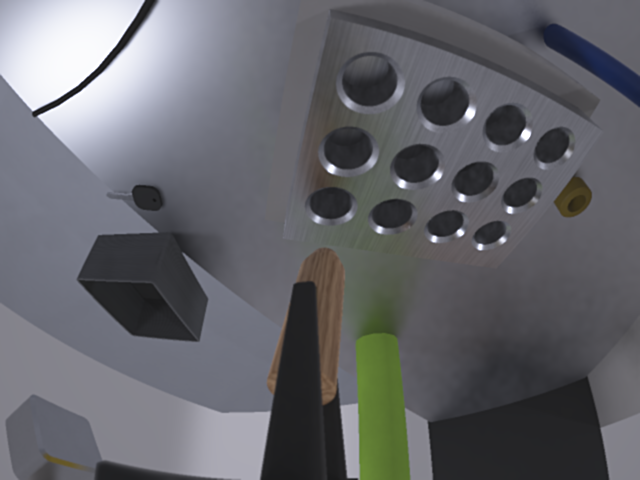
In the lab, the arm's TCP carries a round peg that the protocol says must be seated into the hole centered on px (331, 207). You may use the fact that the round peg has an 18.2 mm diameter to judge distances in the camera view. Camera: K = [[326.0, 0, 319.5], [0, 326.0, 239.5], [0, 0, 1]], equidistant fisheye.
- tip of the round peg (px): (324, 259)
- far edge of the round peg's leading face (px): (324, 271)
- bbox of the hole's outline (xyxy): [309, 190, 352, 222]
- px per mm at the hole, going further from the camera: 1.7
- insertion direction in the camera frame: [0.01, -0.75, 0.66]
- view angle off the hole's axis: 43°
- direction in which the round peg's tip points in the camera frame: [0.10, -0.44, 0.89]
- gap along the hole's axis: 16.8 mm
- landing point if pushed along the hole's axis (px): (324, 230)

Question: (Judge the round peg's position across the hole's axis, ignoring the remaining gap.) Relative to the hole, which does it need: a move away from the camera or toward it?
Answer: toward

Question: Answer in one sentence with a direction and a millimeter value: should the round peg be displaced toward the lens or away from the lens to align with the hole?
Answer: It should be displaced 14.7 mm toward the lens.

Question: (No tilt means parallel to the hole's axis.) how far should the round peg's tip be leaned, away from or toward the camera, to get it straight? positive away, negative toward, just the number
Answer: -22°

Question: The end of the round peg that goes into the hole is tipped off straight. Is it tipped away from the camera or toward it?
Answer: away
